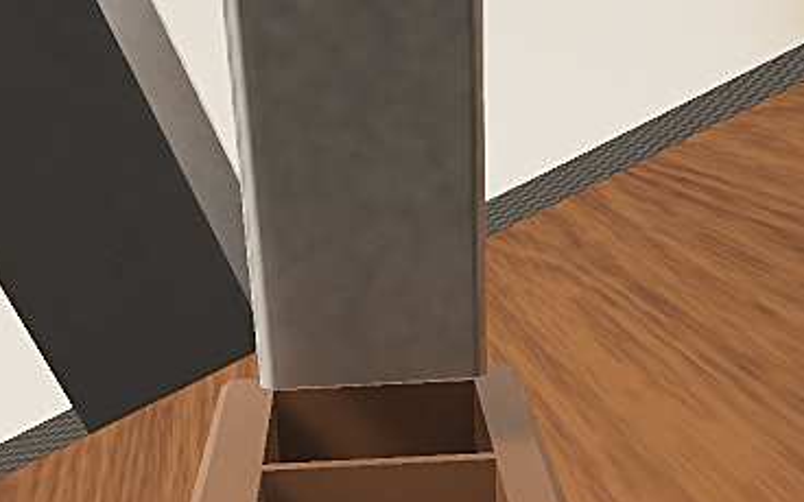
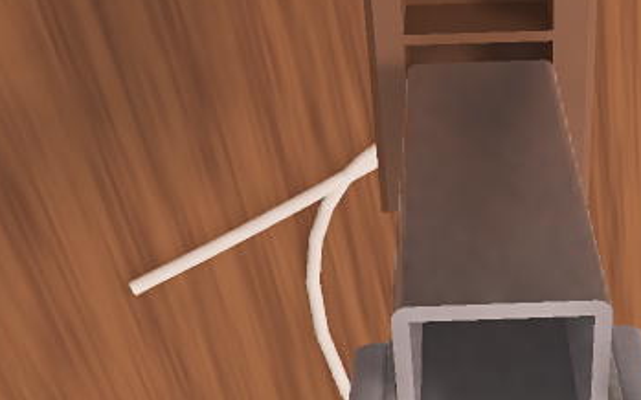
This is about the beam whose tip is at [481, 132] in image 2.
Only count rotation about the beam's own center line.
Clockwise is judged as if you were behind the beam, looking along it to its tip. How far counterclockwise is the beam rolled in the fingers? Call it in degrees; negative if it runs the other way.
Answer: -2.5

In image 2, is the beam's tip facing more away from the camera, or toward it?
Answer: away
